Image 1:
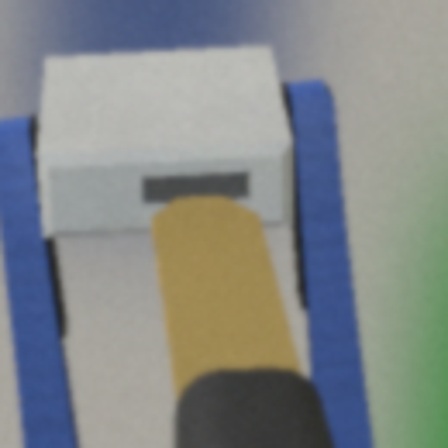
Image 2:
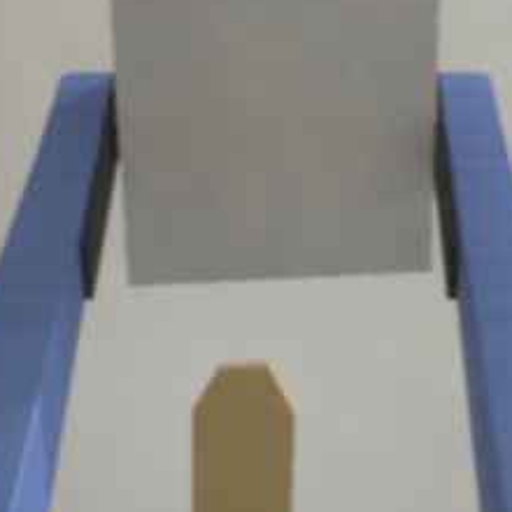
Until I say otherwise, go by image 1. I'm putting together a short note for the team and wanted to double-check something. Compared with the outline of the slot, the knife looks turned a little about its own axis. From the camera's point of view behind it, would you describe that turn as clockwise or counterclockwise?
Clockwise
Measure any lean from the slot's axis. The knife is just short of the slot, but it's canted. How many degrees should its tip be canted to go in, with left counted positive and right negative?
-2°
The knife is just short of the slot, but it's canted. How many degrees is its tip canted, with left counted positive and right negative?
+2°
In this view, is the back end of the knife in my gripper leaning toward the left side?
No
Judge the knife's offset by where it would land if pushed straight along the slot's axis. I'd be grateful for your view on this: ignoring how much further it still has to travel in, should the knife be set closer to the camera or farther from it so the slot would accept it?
farther
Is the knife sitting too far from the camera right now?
No
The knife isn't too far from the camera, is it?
No, it isn't.
